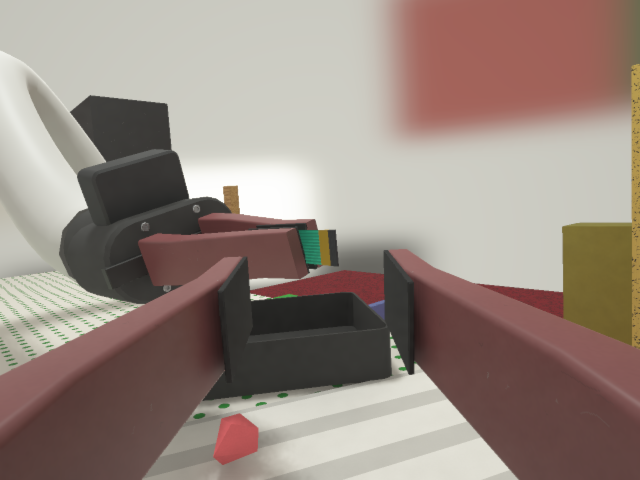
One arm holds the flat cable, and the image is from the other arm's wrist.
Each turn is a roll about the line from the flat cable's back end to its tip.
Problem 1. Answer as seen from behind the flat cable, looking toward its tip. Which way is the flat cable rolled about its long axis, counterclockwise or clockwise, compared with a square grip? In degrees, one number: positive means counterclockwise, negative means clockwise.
13

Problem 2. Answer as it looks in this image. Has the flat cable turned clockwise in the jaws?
Yes
